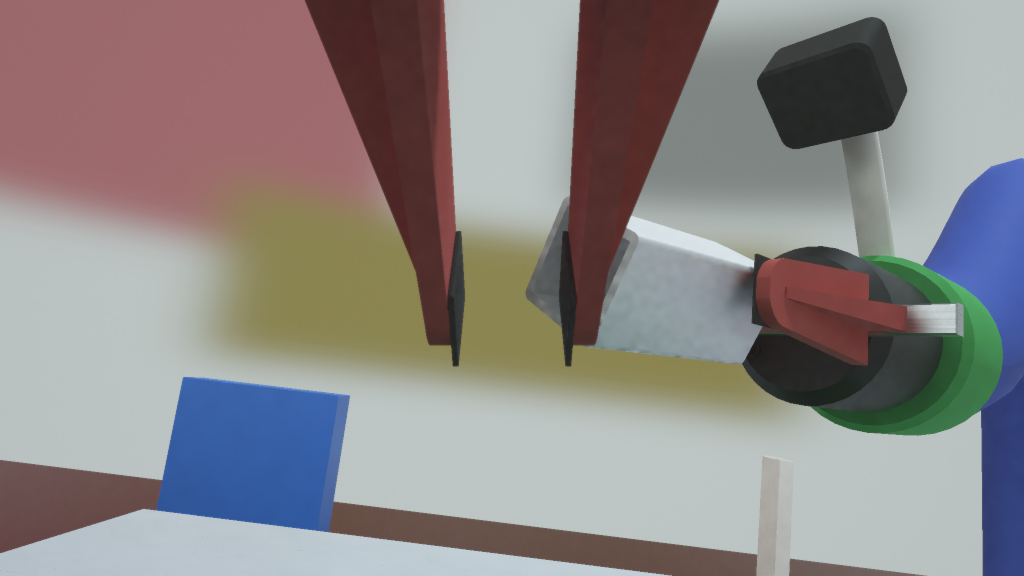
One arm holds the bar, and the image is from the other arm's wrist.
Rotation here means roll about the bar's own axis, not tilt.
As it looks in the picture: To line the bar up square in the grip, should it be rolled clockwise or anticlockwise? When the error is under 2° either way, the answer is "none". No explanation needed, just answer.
Anticlockwise

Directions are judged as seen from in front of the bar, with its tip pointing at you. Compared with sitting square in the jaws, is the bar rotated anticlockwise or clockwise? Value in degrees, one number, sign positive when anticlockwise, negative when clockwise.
-29
